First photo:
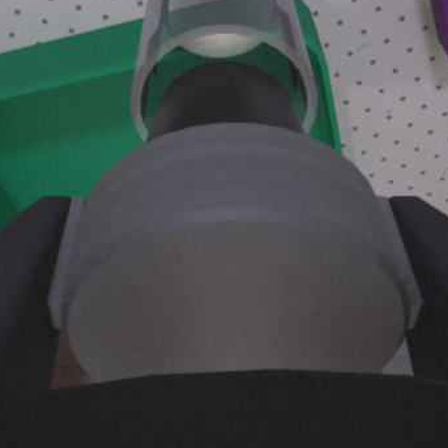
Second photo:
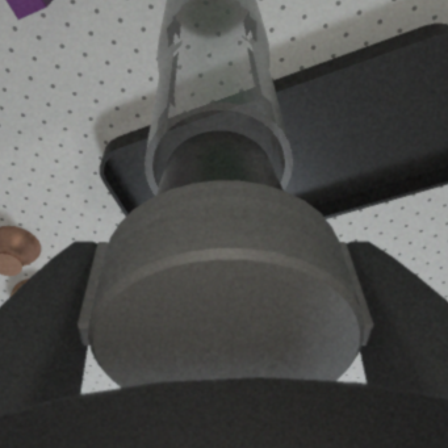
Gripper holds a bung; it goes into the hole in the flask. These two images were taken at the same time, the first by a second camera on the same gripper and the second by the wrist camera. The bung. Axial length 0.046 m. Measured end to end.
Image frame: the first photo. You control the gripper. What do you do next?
It's lined up and straight, so guide it straight in.
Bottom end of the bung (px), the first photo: [224, 119]
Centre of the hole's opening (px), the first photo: [223, 108]
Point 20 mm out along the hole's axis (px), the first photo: [226, 179]
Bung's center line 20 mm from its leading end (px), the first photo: [228, 193]
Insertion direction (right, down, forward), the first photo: [0.00, -0.61, 0.80]
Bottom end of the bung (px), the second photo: [218, 176]
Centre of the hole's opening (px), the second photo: [218, 169]
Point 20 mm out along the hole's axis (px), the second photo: [221, 224]
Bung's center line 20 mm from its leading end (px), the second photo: [221, 235]
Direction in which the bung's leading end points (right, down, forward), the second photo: [0.00, -0.61, 0.79]
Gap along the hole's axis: 3.3 mm
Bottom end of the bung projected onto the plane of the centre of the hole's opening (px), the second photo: [218, 168]
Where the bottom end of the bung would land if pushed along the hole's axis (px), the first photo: [224, 108]

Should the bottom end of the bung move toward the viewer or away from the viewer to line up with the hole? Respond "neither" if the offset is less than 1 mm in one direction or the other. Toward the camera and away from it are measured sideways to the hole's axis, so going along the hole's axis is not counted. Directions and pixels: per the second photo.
neither
